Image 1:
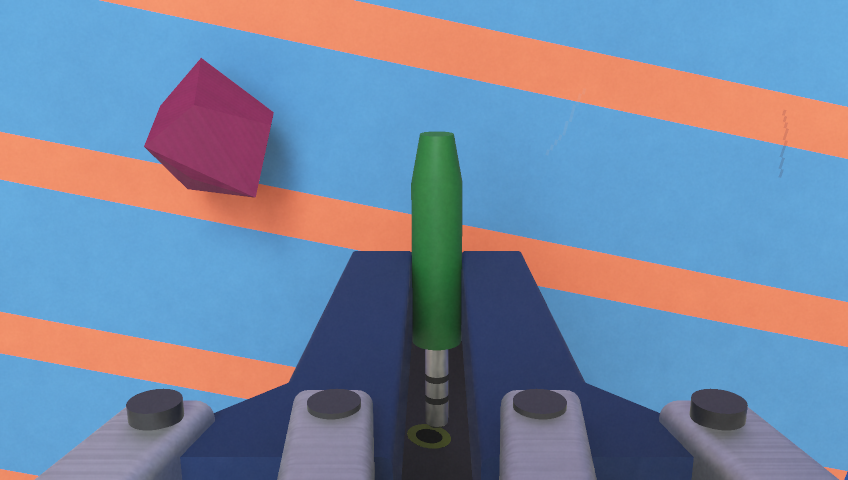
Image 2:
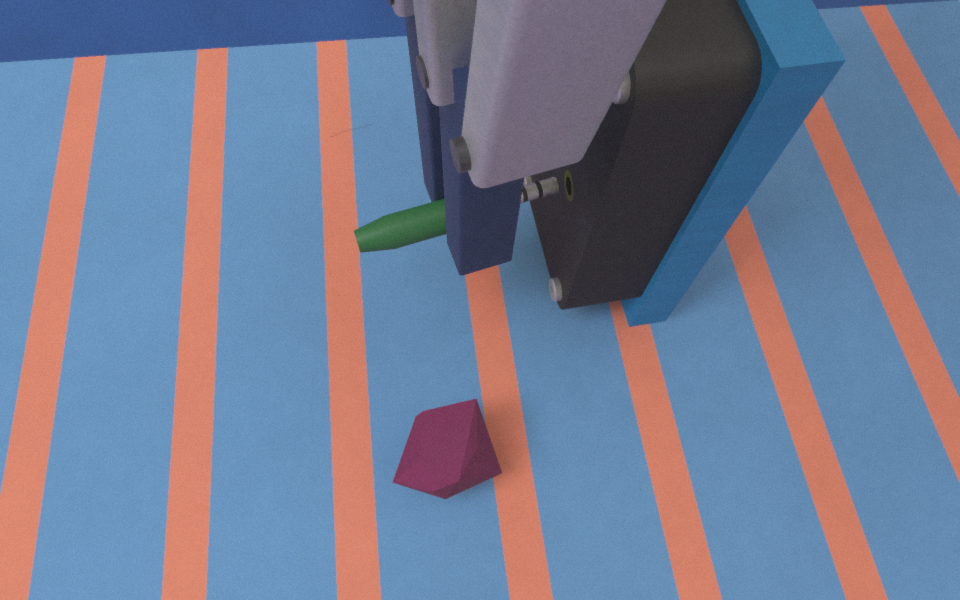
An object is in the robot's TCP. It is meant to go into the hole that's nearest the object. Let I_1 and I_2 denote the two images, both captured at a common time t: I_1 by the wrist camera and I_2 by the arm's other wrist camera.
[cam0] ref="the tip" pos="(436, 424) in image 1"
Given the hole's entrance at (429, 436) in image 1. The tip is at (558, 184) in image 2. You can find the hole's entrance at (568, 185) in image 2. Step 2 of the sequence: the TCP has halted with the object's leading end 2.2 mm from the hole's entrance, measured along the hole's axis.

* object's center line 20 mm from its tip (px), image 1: (436, 302)
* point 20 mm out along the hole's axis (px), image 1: (448, 318)
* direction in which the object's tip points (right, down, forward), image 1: [0.00, 0.96, 0.28]
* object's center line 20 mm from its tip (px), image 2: (471, 208)
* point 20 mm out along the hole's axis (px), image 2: (478, 198)
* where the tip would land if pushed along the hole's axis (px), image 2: (567, 182)
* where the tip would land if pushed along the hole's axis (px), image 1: (434, 436)
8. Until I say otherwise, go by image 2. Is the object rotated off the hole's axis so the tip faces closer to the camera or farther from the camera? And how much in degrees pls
3 deg farther
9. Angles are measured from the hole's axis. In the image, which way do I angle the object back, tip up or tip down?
Tip down
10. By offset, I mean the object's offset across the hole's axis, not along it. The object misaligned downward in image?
No
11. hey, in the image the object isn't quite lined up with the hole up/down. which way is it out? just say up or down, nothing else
up
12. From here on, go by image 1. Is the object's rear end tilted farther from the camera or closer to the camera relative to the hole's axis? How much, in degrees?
1 deg farther
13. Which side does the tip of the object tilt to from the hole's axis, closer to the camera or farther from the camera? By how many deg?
1 deg closer
